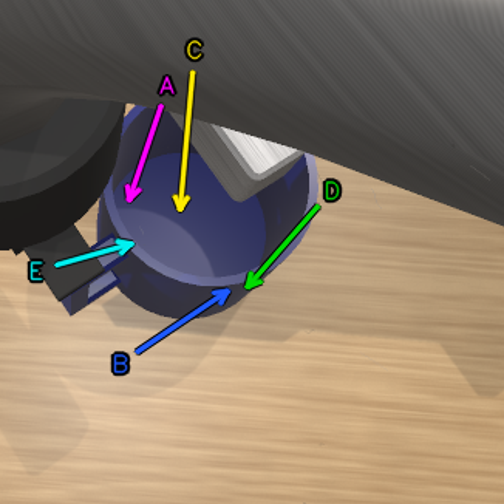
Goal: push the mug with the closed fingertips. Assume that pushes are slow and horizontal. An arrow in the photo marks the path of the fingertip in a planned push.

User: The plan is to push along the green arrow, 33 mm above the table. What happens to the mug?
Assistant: It slides, and turns clockwise by about 35° (seen from above).
